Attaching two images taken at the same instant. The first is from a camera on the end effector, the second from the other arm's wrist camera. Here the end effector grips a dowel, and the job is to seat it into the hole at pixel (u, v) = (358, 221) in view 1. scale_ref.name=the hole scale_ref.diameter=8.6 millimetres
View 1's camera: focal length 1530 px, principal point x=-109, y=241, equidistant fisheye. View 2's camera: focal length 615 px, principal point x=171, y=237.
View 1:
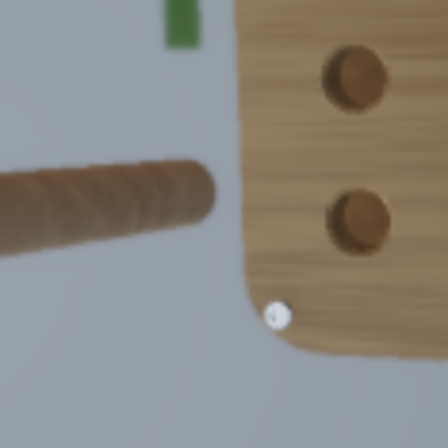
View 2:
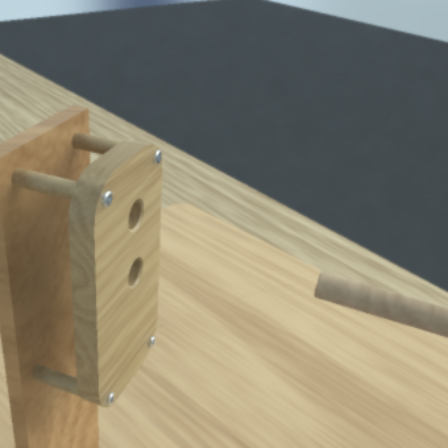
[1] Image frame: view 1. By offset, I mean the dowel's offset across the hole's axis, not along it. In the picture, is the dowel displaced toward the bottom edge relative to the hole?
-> No
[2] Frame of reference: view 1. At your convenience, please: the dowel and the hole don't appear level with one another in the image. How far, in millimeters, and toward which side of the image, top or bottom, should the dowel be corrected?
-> Toward the bottom, 10 mm
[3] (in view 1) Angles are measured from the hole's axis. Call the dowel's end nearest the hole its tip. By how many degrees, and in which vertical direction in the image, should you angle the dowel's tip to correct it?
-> 3° up
